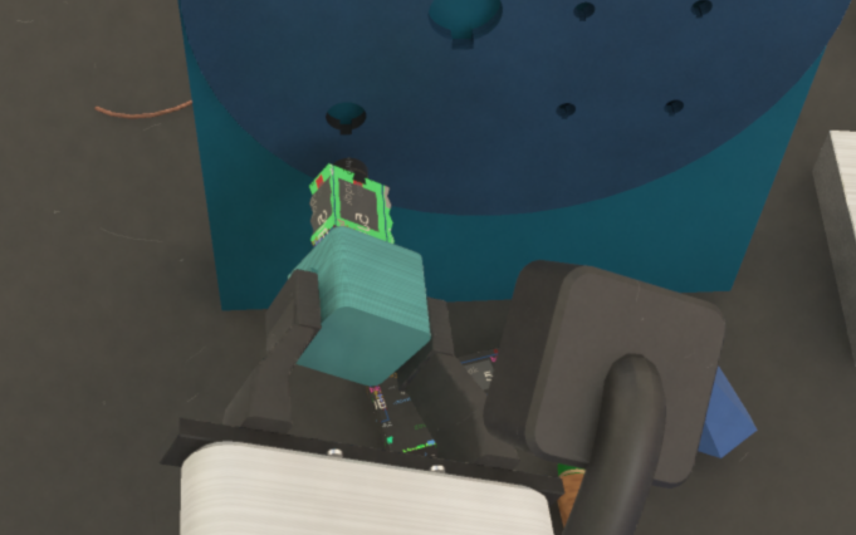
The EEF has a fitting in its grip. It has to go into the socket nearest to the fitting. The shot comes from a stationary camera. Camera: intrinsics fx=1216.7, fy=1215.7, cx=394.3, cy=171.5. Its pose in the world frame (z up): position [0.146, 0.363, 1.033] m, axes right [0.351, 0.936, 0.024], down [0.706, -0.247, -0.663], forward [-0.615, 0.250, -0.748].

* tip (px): [348, 170]
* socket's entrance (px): [346, 116]
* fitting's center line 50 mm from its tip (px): [355, 277]
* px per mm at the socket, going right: 2.7
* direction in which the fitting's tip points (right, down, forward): [-0.07, -0.73, 0.67]
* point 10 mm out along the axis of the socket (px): [347, 136]
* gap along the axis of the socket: 16.7 mm
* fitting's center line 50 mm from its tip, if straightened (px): [354, 279]
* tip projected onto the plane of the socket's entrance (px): [346, 137]
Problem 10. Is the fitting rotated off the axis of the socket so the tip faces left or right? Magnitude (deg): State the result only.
0 deg
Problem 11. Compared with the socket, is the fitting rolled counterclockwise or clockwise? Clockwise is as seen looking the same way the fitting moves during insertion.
clockwise
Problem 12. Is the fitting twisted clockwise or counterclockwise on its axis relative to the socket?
clockwise
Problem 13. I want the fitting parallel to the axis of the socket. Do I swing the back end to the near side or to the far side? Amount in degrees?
far side, 1 deg
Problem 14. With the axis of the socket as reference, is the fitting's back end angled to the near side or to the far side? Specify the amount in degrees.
near side, 1 deg
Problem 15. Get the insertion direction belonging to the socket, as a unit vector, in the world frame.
[-0.96, 0.29, 0.00]
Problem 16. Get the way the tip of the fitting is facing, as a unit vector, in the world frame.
[-0.96, 0.28, -0.02]
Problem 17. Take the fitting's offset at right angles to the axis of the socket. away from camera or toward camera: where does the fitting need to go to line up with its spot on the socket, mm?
toward camera, 11.5 mm
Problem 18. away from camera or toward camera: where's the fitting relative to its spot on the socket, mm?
away from camera, 11.5 mm
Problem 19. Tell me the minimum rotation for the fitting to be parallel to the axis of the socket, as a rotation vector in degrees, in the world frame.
[0, 1, 0]
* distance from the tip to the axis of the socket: 11.5 mm
